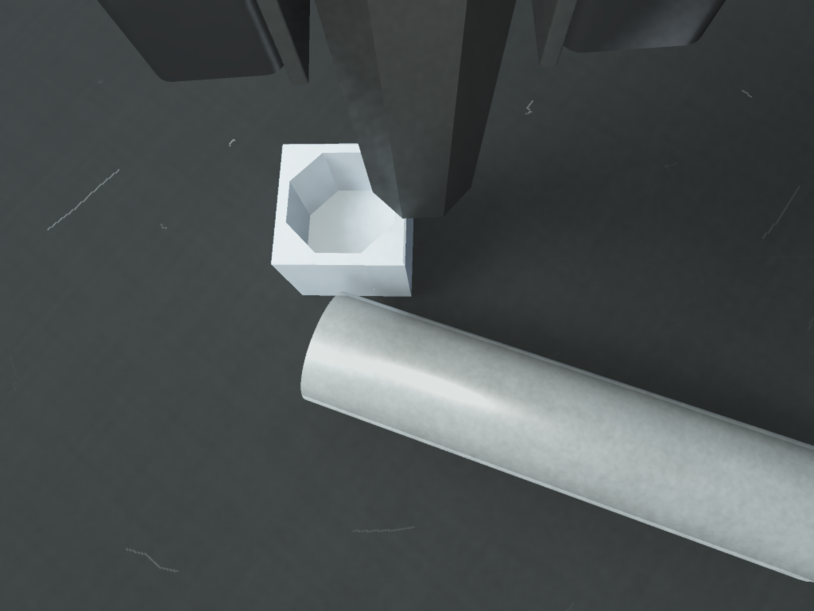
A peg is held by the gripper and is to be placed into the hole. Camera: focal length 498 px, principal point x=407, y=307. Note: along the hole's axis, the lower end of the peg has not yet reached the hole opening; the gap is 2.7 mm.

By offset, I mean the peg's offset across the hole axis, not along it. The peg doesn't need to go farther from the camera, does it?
No, it doesn't.

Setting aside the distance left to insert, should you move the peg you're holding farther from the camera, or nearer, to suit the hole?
Nearer

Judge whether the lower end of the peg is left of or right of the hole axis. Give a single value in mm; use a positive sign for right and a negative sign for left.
16.2

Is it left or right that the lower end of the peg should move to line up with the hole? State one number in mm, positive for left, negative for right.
16.2

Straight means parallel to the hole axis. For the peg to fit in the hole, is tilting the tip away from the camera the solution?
No
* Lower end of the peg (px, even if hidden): x=420, y=171
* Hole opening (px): x=341, y=201
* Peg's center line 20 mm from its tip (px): x=419, y=118
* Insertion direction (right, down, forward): [0.06, 0.23, 0.97]
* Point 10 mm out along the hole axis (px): x=330, y=176
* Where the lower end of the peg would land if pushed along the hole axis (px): x=421, y=178
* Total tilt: 6 degrees
